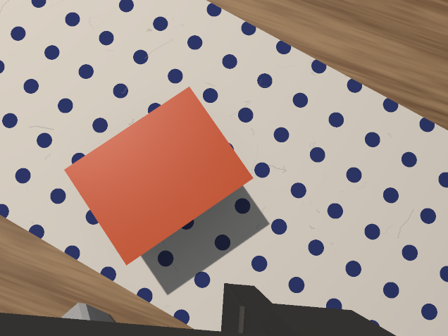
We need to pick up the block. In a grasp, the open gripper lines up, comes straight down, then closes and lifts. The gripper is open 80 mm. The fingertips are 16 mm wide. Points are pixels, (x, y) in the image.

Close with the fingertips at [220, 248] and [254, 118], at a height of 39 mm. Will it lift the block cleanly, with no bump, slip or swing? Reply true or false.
false
